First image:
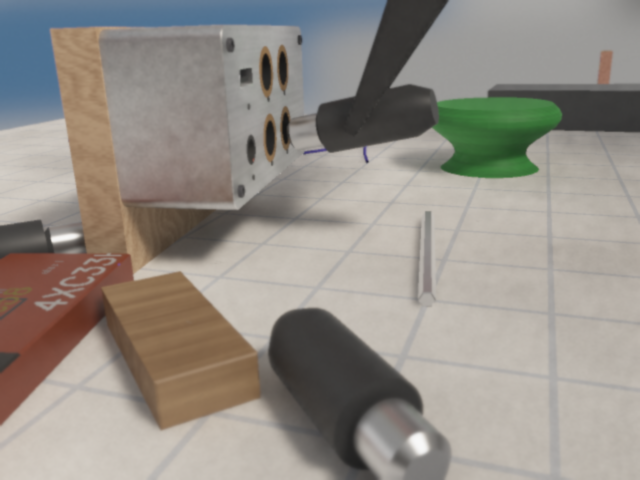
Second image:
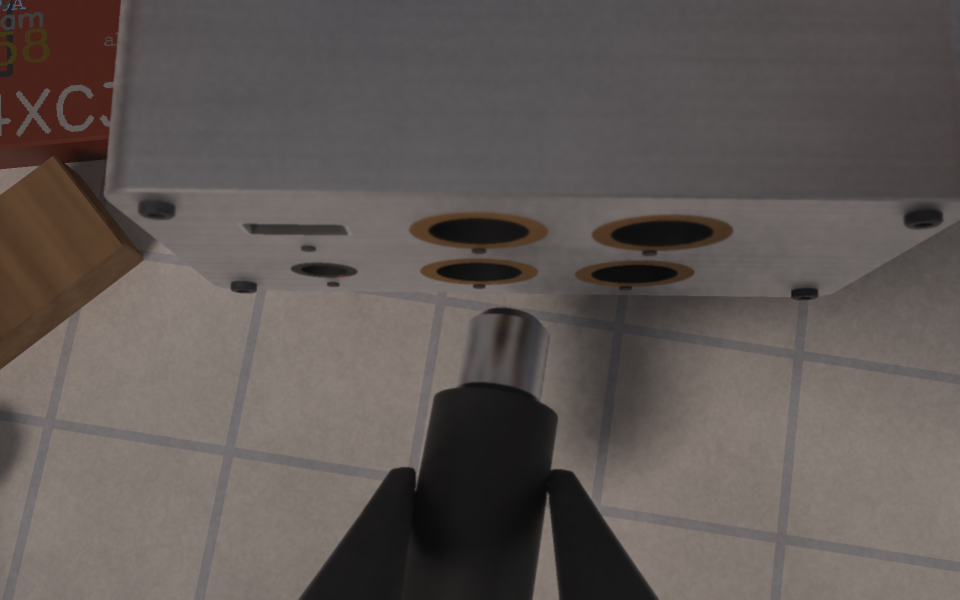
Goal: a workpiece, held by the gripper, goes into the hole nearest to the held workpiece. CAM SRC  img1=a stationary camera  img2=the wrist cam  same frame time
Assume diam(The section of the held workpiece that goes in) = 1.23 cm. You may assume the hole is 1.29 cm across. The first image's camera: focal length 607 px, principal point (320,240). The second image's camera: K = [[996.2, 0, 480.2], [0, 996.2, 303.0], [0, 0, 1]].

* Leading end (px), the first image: (292,135)
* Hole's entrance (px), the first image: (270,138)
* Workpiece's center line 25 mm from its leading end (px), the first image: (355,122)
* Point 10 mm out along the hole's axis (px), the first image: (296,138)
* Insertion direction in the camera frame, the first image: [-0.98, -0.03, 0.19]
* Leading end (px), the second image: (510,319)
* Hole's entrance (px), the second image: (479,272)
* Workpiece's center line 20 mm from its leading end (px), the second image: (488,450)
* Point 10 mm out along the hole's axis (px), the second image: (478,338)
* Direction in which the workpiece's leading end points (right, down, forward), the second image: [0.16, -0.91, 0.39]
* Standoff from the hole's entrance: 7.2 mm
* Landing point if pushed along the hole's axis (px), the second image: (510,272)
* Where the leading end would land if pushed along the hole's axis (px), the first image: (273,135)
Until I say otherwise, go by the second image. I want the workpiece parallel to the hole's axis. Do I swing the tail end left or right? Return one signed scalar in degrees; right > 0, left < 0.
9
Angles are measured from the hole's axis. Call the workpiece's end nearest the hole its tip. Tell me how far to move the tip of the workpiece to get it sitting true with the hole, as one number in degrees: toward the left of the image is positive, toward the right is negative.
9°
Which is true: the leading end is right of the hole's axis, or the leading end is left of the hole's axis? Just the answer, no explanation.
Right
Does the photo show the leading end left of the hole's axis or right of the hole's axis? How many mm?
4.7 mm right
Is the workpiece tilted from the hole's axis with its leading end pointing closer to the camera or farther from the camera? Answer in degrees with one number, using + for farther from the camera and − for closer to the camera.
12
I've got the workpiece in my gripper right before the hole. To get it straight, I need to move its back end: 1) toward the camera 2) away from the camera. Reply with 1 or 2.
2
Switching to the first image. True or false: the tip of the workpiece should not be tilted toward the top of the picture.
False
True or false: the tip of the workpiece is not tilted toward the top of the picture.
True
